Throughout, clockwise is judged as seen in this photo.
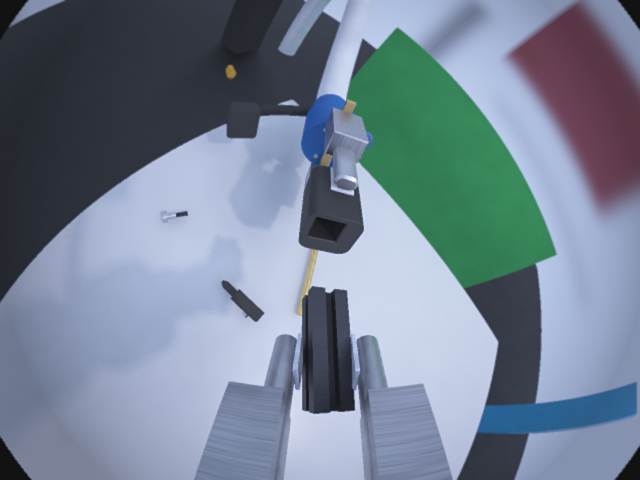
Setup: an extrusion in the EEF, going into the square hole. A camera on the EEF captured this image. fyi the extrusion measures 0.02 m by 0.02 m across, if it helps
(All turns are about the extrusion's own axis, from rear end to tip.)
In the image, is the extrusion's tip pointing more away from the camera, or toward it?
Away
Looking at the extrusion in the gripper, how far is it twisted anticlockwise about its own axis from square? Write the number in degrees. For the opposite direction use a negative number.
-20
